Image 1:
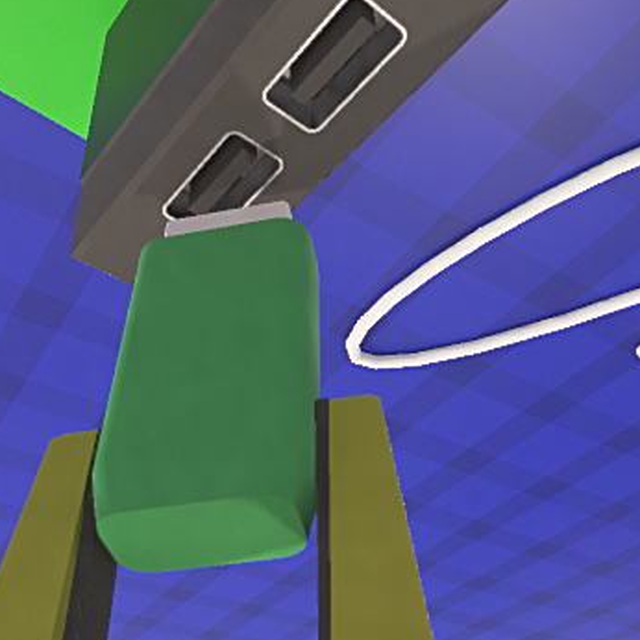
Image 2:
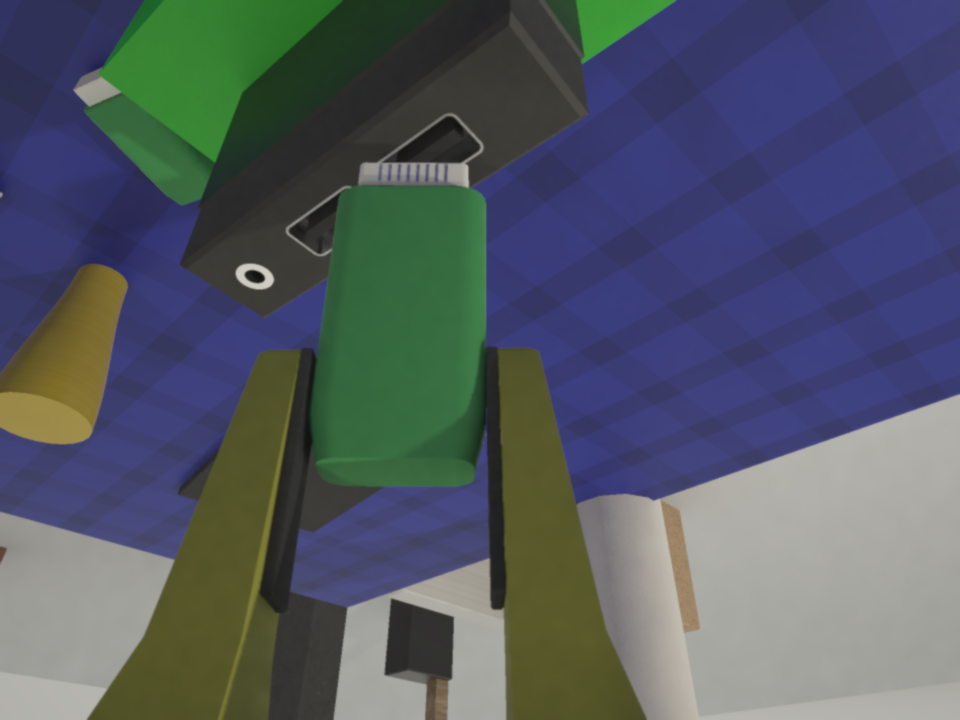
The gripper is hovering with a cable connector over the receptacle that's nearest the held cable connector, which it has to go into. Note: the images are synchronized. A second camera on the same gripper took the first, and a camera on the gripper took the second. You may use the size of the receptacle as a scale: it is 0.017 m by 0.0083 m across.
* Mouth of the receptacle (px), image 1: [221, 188]
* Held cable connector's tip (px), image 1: [233, 234]
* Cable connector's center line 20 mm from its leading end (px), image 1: [223, 335]
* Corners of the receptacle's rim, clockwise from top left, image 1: [232, 130], [283, 163], [211, 238], [162, 211]
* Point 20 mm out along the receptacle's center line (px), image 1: [217, 296]
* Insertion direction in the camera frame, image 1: [-0.04, -0.82, 0.57]
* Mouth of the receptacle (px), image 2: [427, 158]
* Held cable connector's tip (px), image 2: [415, 179]
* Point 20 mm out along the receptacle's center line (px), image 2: [420, 242]
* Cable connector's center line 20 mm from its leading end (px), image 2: [408, 284]
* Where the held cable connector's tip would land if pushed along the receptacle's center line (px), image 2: [419, 149]
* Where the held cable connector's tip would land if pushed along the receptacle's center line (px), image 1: [234, 195]
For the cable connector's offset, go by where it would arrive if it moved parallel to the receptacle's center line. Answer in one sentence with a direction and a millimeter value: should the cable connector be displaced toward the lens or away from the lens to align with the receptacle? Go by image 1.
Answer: It should be displaced 1.1 mm toward the lens.
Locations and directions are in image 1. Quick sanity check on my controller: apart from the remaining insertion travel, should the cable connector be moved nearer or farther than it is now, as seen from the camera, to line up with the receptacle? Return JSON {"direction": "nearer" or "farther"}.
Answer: {"direction": "nearer"}
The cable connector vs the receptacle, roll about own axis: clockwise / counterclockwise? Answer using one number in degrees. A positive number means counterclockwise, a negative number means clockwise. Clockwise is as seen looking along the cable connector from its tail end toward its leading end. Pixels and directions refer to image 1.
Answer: -39
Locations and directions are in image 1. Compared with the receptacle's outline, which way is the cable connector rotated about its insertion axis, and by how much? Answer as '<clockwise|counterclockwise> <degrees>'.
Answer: clockwise 39
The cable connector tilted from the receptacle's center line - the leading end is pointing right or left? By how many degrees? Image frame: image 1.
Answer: 3° right
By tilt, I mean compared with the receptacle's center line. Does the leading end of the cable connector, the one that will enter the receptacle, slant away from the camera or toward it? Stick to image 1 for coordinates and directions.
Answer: away
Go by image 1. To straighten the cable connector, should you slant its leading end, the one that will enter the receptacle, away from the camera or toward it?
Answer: toward
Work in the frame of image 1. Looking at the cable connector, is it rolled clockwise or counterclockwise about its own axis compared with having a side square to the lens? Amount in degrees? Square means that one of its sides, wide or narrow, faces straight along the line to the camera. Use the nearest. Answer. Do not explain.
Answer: 20° counterclockwise
